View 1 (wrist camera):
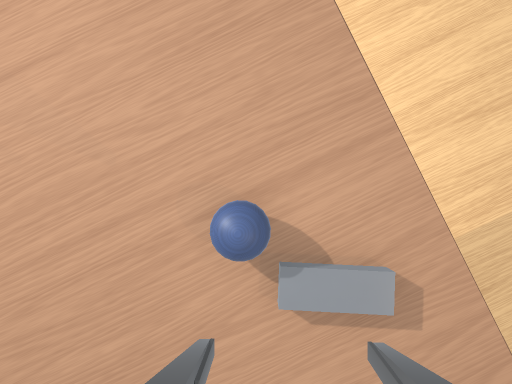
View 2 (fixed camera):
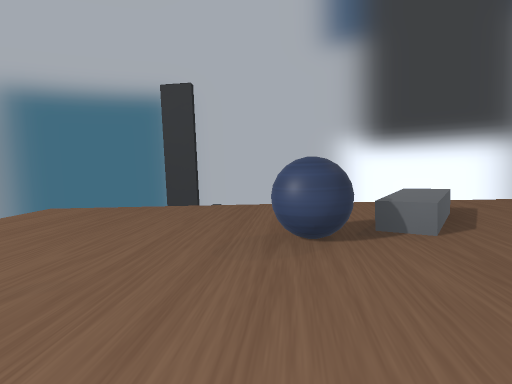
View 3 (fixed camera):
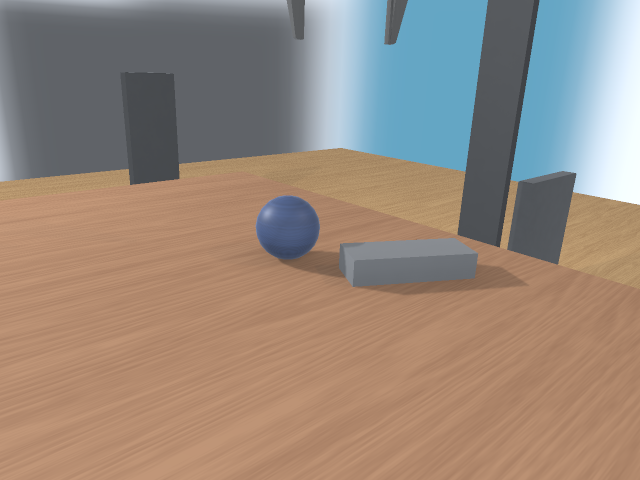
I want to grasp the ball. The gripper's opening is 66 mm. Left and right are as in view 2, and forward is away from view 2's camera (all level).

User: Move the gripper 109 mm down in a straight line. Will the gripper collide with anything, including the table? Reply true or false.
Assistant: false
